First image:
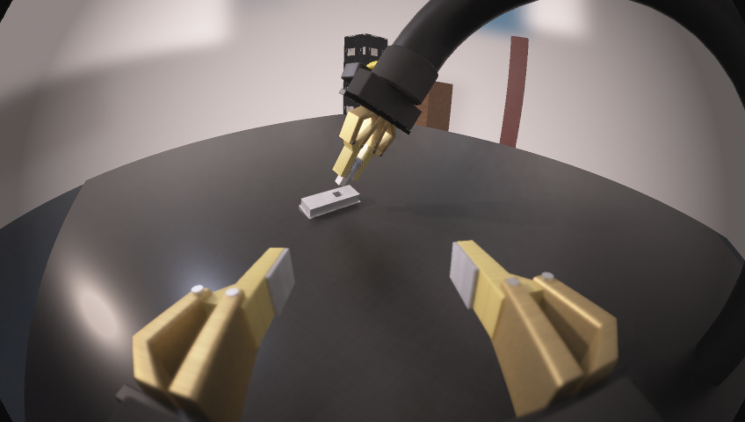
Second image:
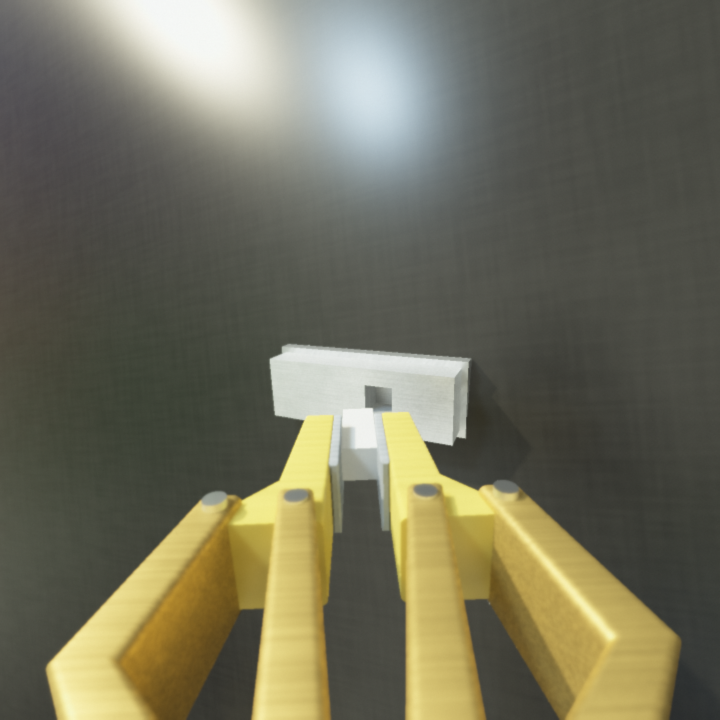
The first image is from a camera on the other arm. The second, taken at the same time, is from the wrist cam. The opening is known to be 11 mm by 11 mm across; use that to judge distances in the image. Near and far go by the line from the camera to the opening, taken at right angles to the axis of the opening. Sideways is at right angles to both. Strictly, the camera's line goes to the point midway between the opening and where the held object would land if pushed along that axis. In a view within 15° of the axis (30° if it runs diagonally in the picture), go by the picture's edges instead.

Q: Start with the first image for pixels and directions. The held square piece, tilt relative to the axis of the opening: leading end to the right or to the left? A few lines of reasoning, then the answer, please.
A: Leading end at [339, 183]
10 mm back along its center line: [343, 177]
If it were straight, that would be at [340, 177]
The difference has a component of 2.8 px to the right
At about 0.78 px/mm, that's 2.8 / 0.78 = 3.6 mm
Its rear end leans asin(3.6 / 10) = 21° that way, so its leading end points to the left
Answer: Left
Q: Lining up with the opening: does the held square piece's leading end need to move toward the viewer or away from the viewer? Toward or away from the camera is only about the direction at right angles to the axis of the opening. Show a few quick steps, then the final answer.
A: The first image: leading end at [339, 183], opening at [337, 194]
The second image: leading end at [358, 422], opening at [378, 400]
Let g be the gap along the axis, d the offset away from the first image's camera, and s the offset to the right in the first image
s ≈ 0.8 mm
In the first image it looks 13.5 mm out along the axis: 0.82 g + 0.58 d = 13.5
In the second image it looks 9.8 mm out along the axis: 0.51 g - 0.85 d - 0.12 s = 9.8
Solving: g = 17.3 mm, d = -1.2 mm
Answer: Away
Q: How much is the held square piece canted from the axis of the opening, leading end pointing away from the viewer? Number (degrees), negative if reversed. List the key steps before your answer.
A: If it were straight, the held square piece would be seen about 57° from end-on
It's seen about 74° from end-on
Its rear end leans 74 - 57 = 17° away from the viewer, so its leading end points toward the viewer
Answer: -17
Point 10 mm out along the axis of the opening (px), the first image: [338, 187]
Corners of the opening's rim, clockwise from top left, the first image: [331, 192], [338, 190], [343, 195], [336, 197]
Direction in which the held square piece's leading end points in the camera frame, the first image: [-0.50, 0.81, 0.29]
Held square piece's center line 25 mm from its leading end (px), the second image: [359, 460]
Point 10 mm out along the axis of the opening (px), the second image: [367, 410]
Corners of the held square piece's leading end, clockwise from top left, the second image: [343, 409], [372, 408], [372, 434], [344, 435]
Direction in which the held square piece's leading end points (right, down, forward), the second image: [-0.02, -0.27, 0.96]
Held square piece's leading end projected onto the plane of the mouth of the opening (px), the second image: [378, 404]
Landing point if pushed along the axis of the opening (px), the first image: [338, 194]
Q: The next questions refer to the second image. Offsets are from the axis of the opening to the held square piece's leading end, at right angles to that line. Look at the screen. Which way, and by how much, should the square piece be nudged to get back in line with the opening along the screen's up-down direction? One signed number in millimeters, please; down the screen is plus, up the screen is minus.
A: -1.0 mm
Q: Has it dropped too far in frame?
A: Yes
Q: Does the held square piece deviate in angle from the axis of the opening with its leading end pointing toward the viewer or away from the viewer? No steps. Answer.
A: Away
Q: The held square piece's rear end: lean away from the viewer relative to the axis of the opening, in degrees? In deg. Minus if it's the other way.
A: -19
